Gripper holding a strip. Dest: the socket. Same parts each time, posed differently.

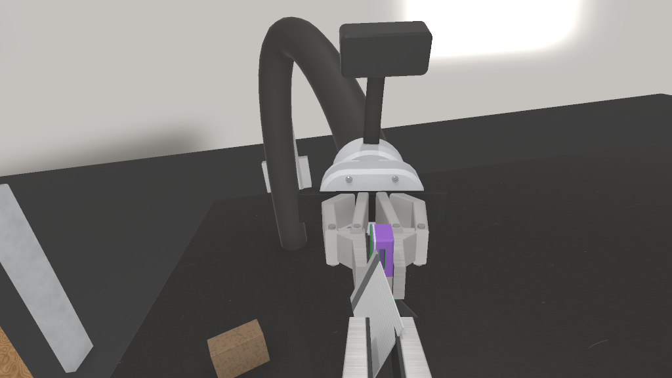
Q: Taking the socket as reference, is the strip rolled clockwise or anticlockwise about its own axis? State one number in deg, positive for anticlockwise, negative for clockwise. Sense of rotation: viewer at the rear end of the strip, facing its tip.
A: -24

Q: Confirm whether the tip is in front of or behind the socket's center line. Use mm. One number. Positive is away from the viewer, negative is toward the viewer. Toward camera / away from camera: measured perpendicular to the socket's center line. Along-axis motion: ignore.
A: -2.8

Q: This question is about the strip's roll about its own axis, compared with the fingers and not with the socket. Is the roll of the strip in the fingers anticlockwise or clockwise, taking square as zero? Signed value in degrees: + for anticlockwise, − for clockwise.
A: -24

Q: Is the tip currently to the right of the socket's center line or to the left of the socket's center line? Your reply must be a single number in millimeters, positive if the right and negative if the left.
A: -8.9

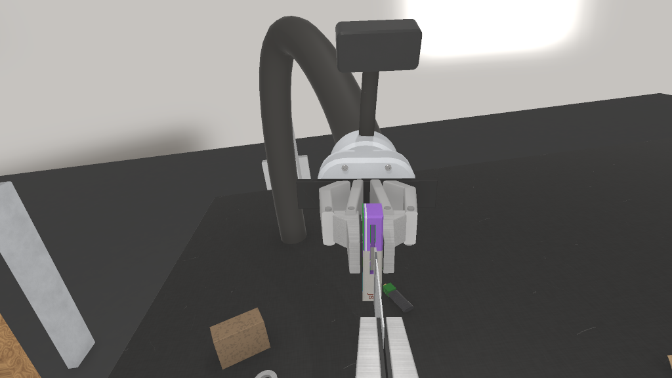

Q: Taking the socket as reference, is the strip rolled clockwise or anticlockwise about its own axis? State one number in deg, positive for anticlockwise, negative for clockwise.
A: 0

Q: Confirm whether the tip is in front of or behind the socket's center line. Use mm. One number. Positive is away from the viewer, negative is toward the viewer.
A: 0.0

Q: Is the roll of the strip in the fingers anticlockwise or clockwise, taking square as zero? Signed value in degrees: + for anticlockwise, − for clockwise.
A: 0

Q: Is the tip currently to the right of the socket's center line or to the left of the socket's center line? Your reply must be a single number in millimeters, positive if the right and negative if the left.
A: 0.0

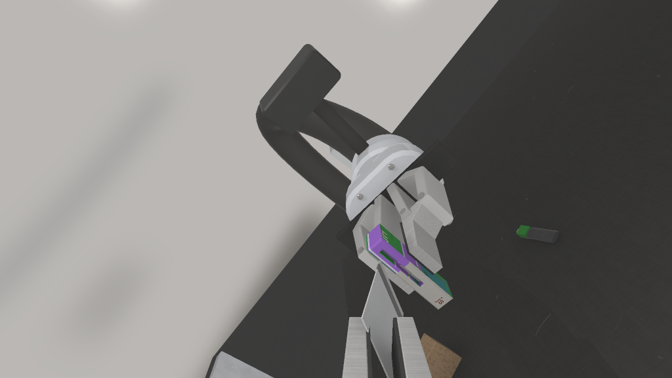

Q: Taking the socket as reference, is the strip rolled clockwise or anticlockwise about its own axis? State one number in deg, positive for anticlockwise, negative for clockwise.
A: -22

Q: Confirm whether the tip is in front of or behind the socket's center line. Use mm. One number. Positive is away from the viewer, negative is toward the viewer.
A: 0.1

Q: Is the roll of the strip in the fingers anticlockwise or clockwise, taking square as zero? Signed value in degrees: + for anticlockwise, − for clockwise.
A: 23

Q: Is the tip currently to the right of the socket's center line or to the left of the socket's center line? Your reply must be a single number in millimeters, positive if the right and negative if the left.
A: -7.0

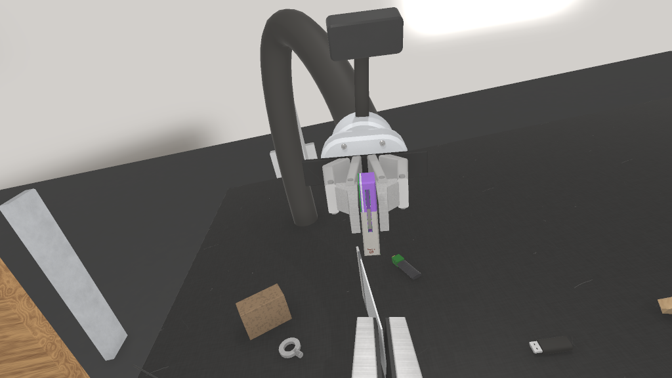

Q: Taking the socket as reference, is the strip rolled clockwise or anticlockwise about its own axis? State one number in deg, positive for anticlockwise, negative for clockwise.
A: 2

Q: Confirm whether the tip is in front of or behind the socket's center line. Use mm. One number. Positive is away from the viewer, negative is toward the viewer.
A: -1.2

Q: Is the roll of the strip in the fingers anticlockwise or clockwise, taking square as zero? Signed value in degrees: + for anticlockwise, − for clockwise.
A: 6

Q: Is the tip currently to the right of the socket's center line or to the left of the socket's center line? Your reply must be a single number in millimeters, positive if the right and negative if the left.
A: -6.6

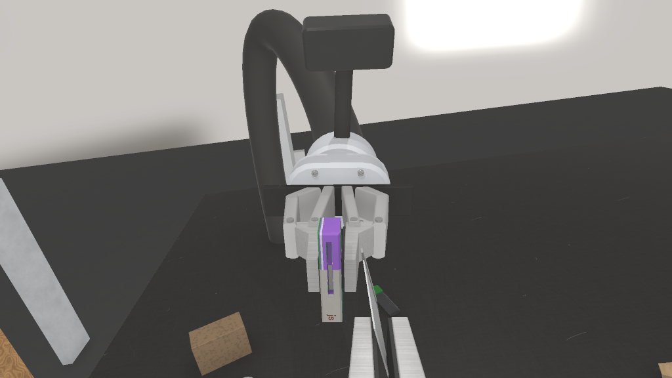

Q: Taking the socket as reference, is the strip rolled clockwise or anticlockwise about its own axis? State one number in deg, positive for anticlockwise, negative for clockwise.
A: 13

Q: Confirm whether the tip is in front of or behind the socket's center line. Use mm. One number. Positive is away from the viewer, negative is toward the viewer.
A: -0.5

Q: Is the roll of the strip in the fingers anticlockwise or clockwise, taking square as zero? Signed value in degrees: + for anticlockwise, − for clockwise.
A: 13

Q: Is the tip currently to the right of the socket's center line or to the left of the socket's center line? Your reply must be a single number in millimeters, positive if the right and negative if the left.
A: 18.7

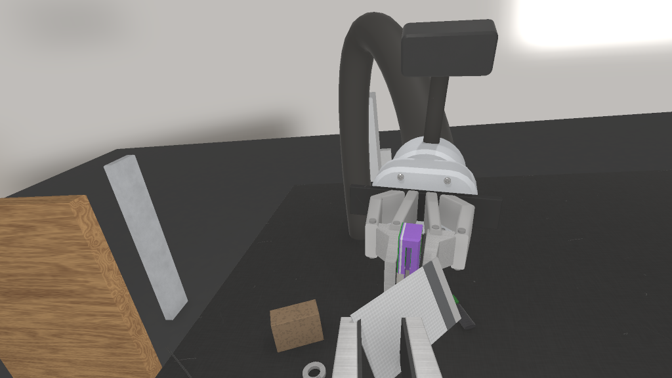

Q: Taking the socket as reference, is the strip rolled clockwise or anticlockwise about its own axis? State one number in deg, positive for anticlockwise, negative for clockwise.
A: 30

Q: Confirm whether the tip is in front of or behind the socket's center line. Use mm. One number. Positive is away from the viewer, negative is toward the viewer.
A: -7.4

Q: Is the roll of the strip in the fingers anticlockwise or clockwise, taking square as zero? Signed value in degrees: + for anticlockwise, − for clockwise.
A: 32

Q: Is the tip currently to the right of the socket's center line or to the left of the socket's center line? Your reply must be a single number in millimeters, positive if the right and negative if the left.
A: 19.4

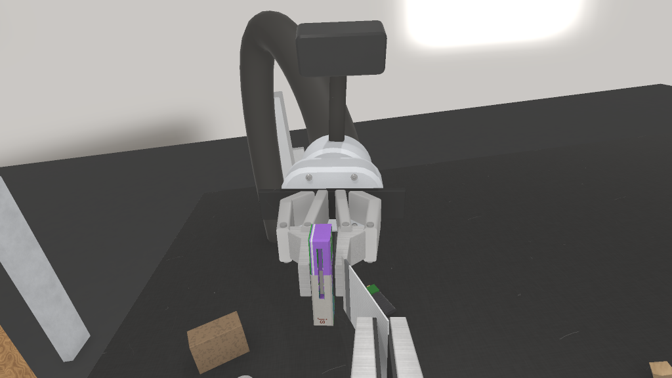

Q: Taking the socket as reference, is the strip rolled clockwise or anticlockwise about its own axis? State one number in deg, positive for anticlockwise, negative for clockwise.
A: 0

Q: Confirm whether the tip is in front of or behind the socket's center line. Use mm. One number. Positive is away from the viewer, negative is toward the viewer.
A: -2.7

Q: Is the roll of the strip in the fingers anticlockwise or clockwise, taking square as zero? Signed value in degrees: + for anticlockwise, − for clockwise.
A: 1

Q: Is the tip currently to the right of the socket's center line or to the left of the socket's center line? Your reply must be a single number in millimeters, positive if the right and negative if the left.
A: 11.5

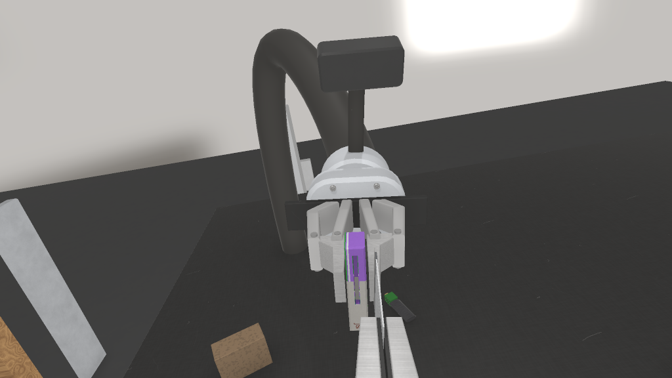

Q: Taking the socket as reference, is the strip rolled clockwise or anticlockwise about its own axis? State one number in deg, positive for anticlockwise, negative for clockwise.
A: -2

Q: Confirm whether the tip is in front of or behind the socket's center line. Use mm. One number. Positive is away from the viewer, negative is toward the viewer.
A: -12.2

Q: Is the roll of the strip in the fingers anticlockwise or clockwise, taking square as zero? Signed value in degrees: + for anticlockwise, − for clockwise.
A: 0

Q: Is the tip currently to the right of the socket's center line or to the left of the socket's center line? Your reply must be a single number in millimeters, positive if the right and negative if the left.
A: 9.4
